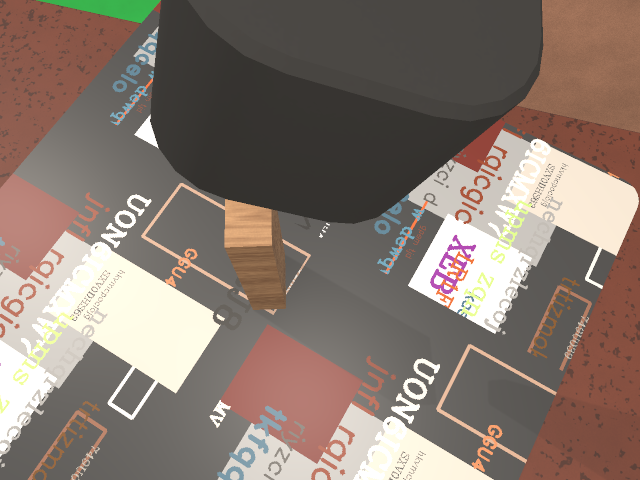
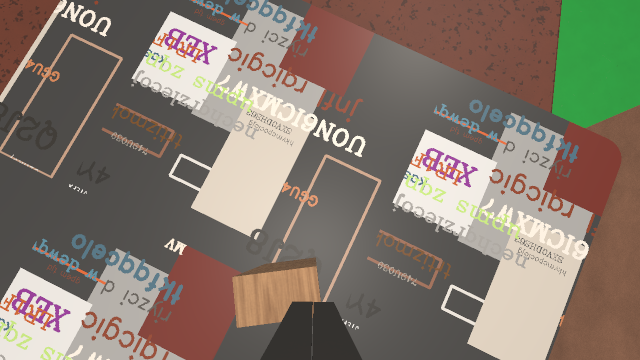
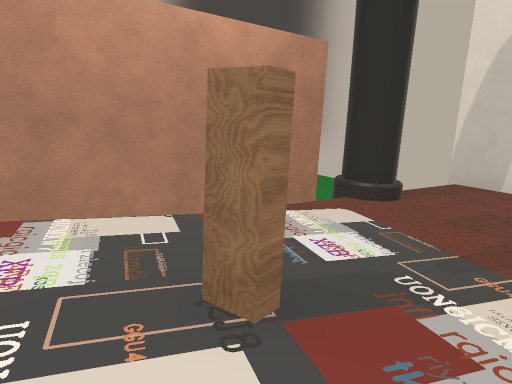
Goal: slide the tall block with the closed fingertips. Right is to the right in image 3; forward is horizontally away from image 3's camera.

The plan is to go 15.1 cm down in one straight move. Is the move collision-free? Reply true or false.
false
